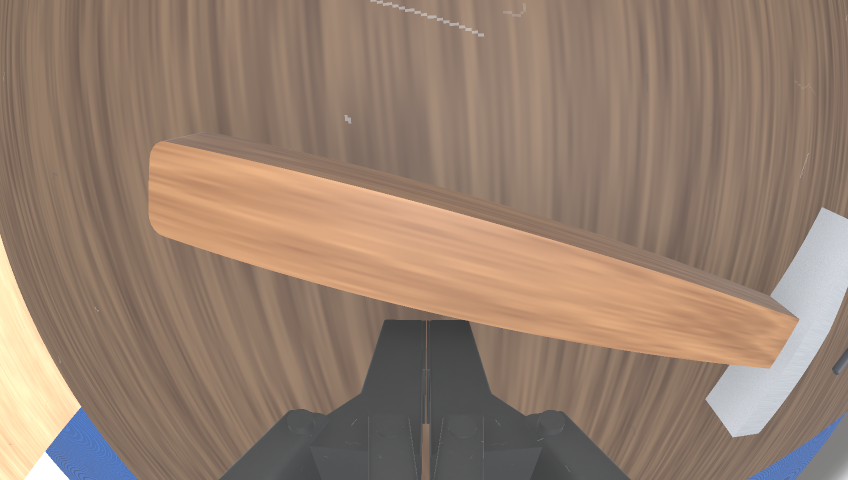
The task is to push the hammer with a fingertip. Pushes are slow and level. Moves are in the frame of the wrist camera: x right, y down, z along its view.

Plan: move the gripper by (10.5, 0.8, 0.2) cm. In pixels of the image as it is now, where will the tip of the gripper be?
(725, 342)

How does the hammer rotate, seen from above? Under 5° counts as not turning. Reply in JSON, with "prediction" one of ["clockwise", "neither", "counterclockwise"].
{"prediction": "clockwise"}

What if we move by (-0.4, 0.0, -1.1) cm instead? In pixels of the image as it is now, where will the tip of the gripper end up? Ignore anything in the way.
(407, 361)

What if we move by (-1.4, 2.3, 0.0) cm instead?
(374, 424)

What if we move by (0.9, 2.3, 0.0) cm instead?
(460, 425)
